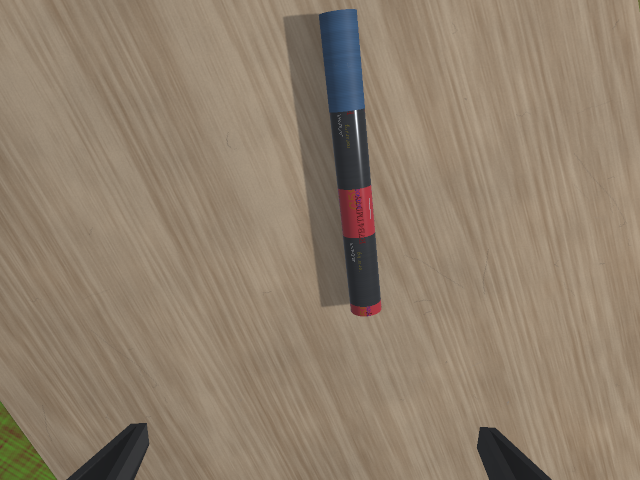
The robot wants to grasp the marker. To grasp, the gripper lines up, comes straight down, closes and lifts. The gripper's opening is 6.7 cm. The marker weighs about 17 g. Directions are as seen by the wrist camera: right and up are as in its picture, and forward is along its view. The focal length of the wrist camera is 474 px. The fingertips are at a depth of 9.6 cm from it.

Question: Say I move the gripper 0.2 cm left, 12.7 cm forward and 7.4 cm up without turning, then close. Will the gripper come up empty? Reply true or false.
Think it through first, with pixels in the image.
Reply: Open fingertips: [241, 165] and [384, 167]
Their height above the table: 0.6 cm
Way in: clear.
The fingers overlap it by 1.0 cm from their tips.
Width at the pads: 1.6 cm
Once gripped, the pads press on it about 10° from head-on.
Weight: about 17 g
Center of mass: [353, 174], 0.3 cm horizontally from the middle of where it's gripped
The pads can hold that.
Answer: false

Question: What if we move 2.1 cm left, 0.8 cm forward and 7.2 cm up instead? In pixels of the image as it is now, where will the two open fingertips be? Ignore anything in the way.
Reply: [65, 90] and [369, 96]

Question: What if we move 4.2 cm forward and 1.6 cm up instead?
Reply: [200, 318] and [430, 321]
